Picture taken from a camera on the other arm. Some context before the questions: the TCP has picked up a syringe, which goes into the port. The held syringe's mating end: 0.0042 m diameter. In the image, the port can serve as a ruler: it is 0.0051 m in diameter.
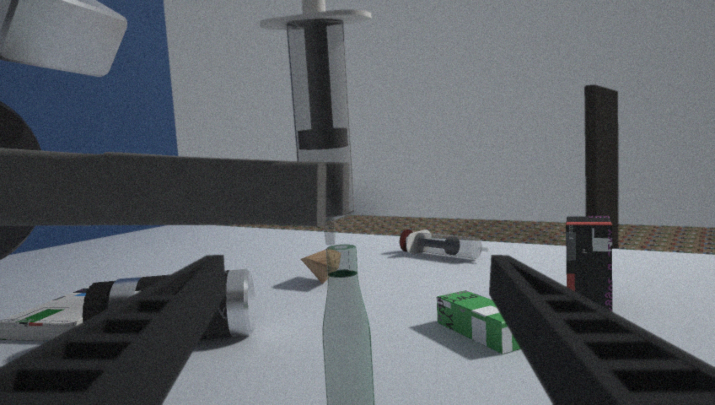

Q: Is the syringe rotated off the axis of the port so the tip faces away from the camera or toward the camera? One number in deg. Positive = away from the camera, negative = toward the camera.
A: 5
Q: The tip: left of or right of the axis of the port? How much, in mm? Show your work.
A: Tip at [330, 243], port at [341, 247]
Gap along the axis ≈ 1.2 mm
Pushed straight in, it lands at [330, 247]
Its miss has a component of 10.3 px left
Scale that way ≈ 2.81 px/mm
Offset = 10.3 / 2.81 = 3.7 mm
=> Left, 3.7 mm
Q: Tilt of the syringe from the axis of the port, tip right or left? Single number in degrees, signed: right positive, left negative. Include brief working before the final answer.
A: Tip at [330, 243]
50 mm back along its center line: [320, 101]
If it were straight, that would be at [321, 101]
The difference has a component of 0.7 px left
At about 2.93 px/mm, that's 0.7 / 2.93 = 0.2 mm
Its top leans asin(0.2 / 50) = 0° that way
=> 0
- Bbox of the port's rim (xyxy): [333, 245, 348, 248]
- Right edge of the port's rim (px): [348, 246]
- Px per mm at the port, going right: 2.8
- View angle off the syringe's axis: 75 degrees
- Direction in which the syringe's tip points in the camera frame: [0.06, 0.98, 0.19]
